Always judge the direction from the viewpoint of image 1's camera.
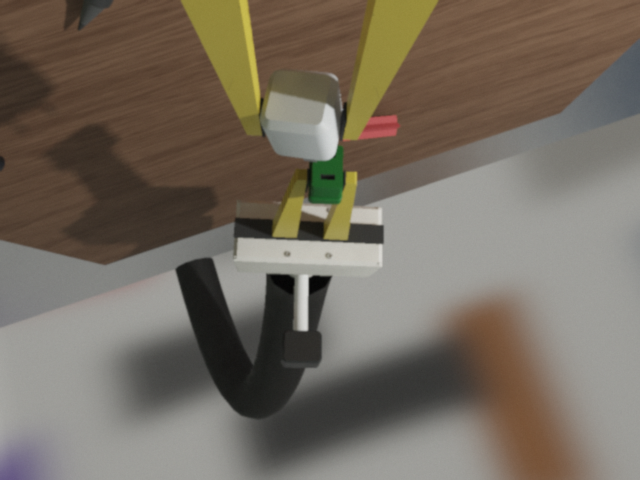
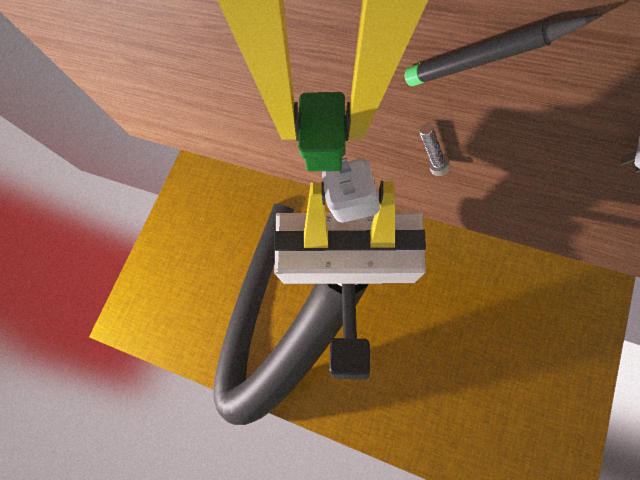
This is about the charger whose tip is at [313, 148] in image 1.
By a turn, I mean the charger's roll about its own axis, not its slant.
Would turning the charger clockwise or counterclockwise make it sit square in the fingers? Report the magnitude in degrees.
Counterclockwise, 10°
